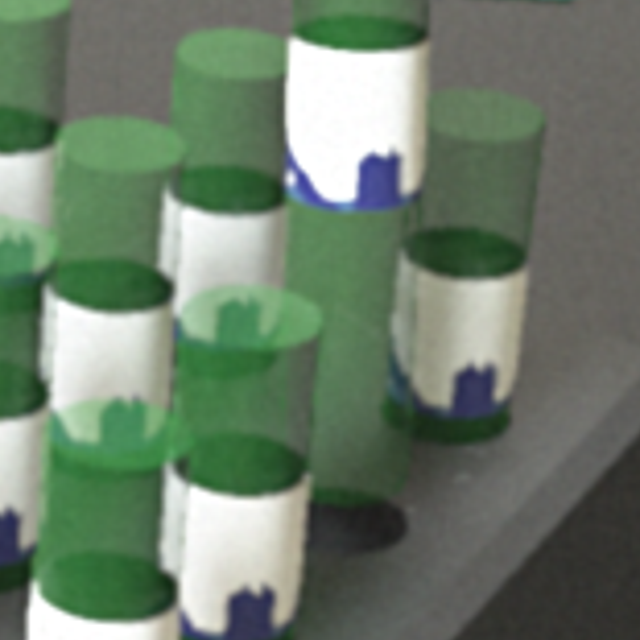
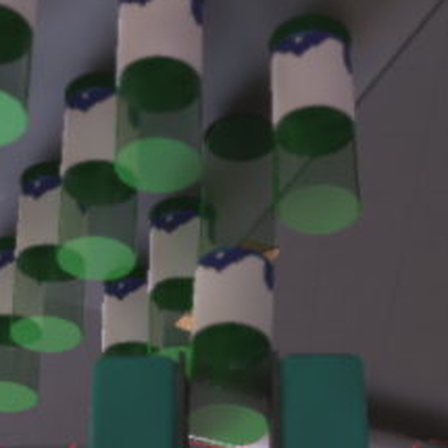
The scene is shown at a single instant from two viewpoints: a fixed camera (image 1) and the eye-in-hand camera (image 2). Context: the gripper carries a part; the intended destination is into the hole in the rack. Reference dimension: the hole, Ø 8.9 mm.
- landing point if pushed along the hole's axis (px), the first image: (341, 505)
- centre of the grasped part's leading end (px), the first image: (344, 482)
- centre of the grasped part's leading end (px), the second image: (242, 139)
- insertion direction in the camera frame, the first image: [-0.05, 0.85, 0.53]
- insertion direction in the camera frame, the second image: [0.00, -0.89, 0.45]
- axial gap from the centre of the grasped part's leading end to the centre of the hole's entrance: 1.7 mm
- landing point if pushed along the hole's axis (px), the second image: (241, 127)
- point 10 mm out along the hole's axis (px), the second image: (242, 206)
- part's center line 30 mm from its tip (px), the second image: (231, 346)
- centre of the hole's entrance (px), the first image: (340, 520)
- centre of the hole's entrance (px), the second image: (240, 138)

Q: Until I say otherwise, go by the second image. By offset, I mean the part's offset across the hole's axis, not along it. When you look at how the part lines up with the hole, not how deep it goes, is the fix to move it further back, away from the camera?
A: Yes
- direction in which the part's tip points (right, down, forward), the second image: [0.05, -0.84, 0.53]
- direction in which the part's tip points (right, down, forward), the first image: [0.00, 0.90, 0.44]

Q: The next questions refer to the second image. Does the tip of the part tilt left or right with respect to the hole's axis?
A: right

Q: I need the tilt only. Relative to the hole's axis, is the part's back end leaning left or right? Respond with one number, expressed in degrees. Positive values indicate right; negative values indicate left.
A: -3

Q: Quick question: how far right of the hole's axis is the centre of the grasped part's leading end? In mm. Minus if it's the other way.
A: 0.2

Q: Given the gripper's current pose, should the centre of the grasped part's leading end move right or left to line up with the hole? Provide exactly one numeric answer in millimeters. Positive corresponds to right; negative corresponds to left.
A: -0.2
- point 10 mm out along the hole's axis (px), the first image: (354, 382)

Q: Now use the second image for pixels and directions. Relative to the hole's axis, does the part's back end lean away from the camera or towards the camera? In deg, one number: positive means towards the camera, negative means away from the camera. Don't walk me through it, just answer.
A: 6

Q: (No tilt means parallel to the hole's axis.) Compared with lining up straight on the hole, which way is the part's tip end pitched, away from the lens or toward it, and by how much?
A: Away from the lens, 6°
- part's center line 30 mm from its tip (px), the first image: (360, 33)
